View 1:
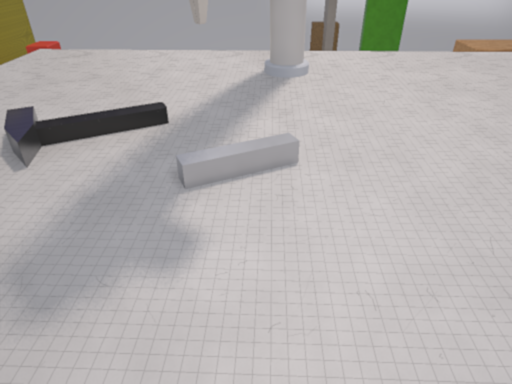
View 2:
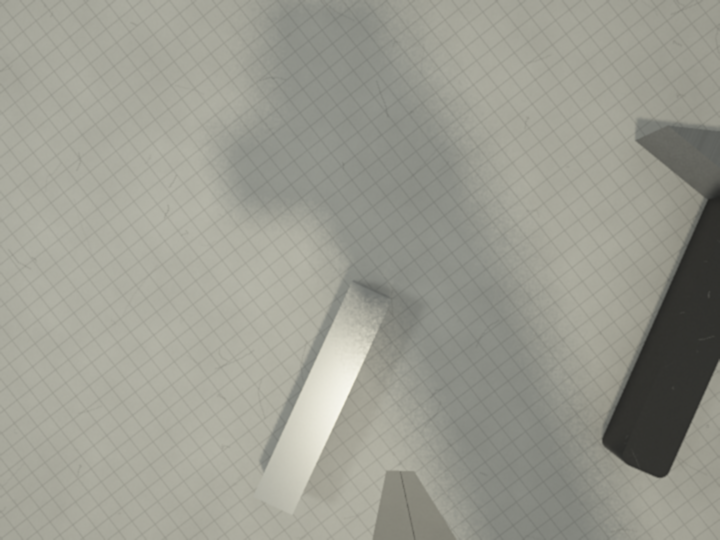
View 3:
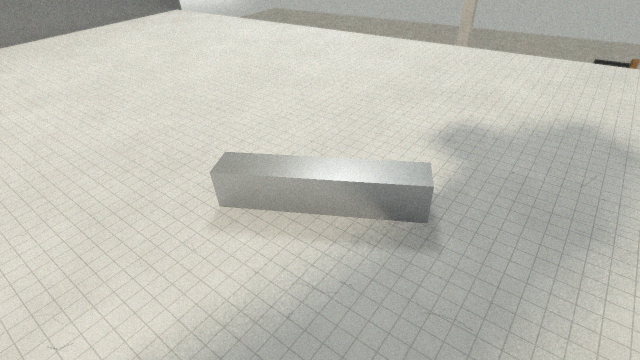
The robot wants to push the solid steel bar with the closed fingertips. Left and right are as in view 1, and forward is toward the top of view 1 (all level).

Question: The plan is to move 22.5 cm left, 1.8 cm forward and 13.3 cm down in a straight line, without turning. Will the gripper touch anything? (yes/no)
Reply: yes
